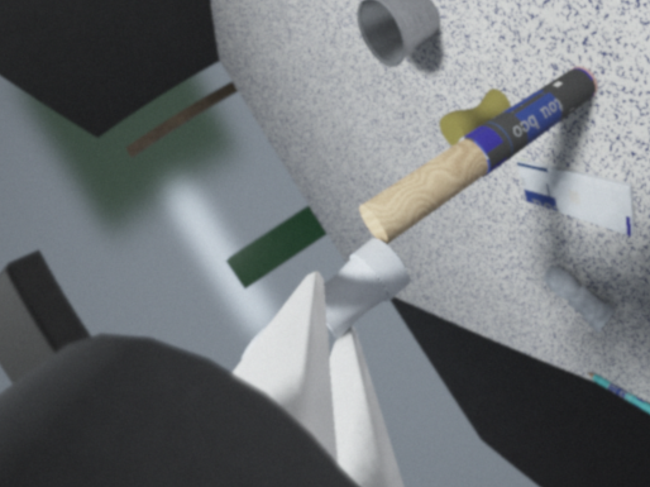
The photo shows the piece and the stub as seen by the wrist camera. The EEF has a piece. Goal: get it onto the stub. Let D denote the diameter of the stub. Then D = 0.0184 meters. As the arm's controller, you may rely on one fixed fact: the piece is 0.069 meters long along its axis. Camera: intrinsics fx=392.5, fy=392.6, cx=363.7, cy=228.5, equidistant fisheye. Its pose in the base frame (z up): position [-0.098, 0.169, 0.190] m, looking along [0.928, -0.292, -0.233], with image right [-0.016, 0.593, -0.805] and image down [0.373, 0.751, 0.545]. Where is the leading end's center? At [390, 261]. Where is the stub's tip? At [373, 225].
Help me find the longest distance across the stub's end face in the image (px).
47 px
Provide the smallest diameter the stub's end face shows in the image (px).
12 px
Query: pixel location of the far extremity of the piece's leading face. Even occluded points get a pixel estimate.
[382, 265]
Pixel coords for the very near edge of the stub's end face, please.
[378, 220]
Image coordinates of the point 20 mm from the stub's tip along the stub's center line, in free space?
[331, 253]
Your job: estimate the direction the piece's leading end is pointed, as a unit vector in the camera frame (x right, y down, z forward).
[0.76, -0.58, 0.31]
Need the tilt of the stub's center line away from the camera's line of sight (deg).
75 deg
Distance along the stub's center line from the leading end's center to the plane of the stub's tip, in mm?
1.9 mm
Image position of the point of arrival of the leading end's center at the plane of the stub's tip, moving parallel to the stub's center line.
[394, 258]
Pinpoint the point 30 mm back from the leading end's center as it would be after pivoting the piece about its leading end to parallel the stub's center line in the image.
[328, 305]
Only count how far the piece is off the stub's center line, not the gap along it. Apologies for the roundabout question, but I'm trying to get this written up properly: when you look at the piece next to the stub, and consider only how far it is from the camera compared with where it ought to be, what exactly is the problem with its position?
It's too far from the camera
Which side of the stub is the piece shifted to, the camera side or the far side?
The far side, 3.6 mm.
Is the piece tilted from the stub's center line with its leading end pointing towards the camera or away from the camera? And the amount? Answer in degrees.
Away, 4 deg
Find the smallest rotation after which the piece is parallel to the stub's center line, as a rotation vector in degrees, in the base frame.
[4, 3, 0]
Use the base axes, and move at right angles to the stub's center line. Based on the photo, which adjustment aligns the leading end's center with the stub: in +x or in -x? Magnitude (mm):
-x, 7.3 mm
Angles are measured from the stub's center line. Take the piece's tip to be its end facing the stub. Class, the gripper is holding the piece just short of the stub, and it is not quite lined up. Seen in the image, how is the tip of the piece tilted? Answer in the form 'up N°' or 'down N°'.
up 3°
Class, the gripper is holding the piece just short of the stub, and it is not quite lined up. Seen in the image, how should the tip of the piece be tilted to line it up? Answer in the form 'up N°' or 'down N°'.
down 3°
